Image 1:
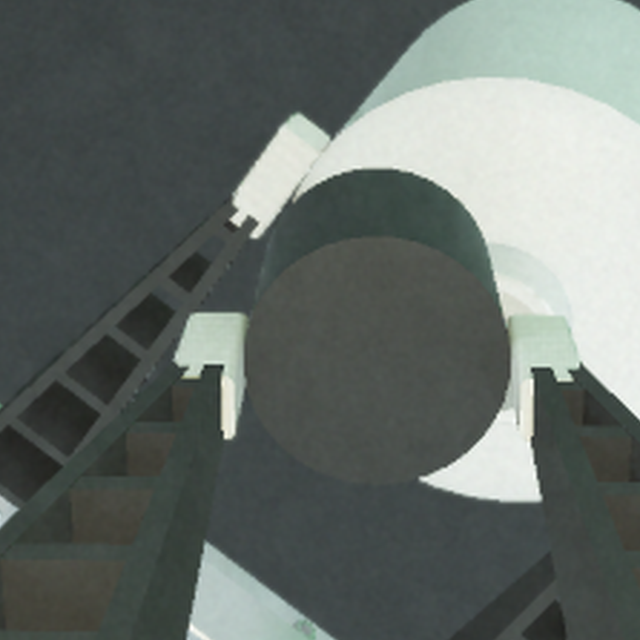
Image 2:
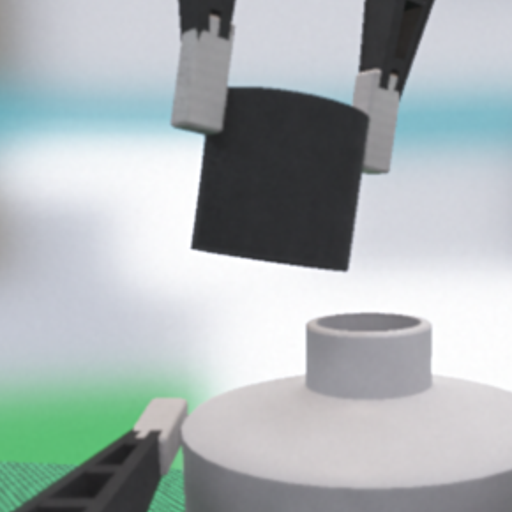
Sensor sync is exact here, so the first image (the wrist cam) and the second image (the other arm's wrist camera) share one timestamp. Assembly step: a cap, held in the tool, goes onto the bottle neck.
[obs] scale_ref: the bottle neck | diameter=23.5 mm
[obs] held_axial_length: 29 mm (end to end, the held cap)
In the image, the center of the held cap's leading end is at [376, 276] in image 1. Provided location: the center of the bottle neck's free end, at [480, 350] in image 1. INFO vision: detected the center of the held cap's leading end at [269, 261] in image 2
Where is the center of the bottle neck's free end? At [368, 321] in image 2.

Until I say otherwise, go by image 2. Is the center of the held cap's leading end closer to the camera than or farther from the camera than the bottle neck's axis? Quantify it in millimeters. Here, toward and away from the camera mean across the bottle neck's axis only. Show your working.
Image 2: leading end at [269, 261], bottle neck at [368, 321]
Image 1: leading end at [376, 276], bottle neck at [480, 350]
Let g be the gap along the axis, d the offset away from image 2's camera, and s the offset to the right in image 2
s ≈ -18.1 mm
In image 2 it looks 11.2 mm out along the axis: 0.98 g + 0.19 d + 0.01 s = 11.2
In image 1 it looks -4.8 mm out along the axis: 0.44 g - 0.86 d + 0.26 s = -4.8
Solving: g = 10.5 mm, d = 5.5 mm
Answer: farther, 5.5 mm
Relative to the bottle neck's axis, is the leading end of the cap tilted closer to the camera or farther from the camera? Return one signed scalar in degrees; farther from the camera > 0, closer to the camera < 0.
-9
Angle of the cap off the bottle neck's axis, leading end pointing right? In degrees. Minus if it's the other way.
-9
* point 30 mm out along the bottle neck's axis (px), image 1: [445, 457]
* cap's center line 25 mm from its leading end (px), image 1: [376, 351]
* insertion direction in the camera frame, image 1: [0.25, -0.31, 0.92]
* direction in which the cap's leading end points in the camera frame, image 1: [0.05, -0.28, 0.96]
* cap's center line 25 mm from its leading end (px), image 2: [287, 127]
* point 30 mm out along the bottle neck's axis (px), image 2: [368, 154]
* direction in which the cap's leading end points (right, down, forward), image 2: [-0.14, 0.99, 0.02]
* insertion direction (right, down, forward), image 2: [0.01, 0.98, 0.18]
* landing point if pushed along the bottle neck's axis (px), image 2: [270, 317]
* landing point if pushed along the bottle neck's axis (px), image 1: [392, 247]
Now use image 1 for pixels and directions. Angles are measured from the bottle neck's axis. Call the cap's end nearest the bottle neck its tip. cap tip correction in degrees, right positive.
10
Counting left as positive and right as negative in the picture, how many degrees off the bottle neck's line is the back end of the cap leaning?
-10°
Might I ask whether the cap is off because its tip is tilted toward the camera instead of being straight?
No
